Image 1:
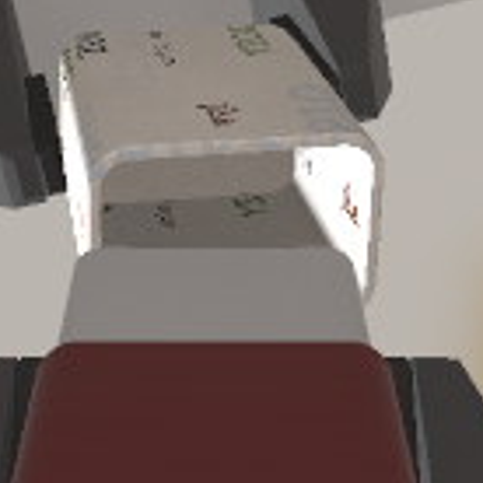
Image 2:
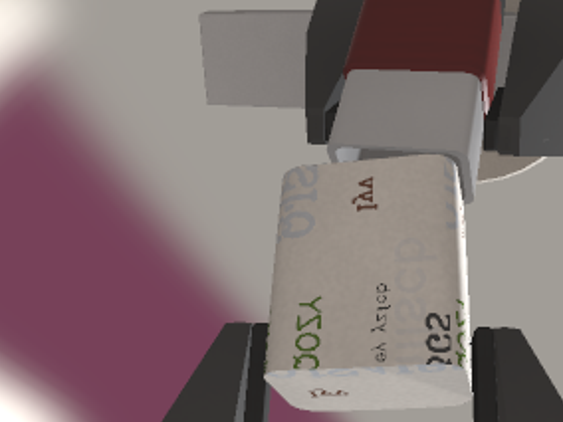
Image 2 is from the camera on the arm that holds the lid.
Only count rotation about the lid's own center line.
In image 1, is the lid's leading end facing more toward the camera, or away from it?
Toward
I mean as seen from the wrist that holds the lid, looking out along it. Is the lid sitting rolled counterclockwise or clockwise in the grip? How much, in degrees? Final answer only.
Counterclockwise, 11°
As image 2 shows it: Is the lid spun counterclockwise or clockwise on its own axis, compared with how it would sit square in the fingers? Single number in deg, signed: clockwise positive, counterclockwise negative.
-11
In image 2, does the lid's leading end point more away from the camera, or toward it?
Away
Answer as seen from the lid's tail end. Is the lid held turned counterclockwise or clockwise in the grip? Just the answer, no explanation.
Counterclockwise
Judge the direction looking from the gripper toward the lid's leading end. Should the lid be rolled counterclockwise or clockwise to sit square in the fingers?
Clockwise
